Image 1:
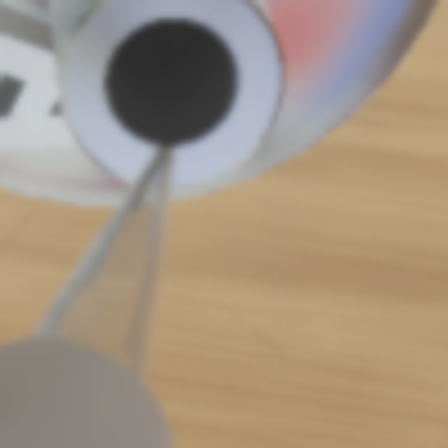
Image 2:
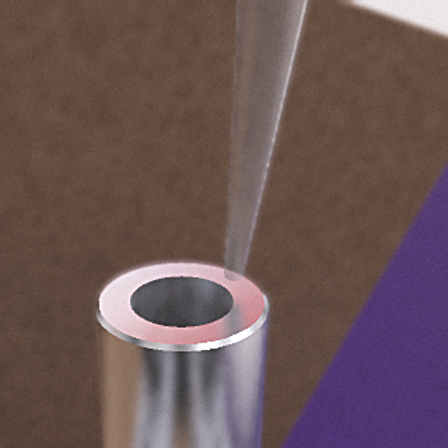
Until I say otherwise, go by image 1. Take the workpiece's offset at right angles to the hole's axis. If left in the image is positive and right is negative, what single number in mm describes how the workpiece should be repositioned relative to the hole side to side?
-1.6 mm
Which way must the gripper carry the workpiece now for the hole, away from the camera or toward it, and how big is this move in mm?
Toward the camera, 4.7 mm.
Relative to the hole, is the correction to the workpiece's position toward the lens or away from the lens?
Toward the lens
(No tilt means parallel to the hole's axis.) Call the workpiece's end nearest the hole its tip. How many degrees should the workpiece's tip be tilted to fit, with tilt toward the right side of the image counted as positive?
-10°
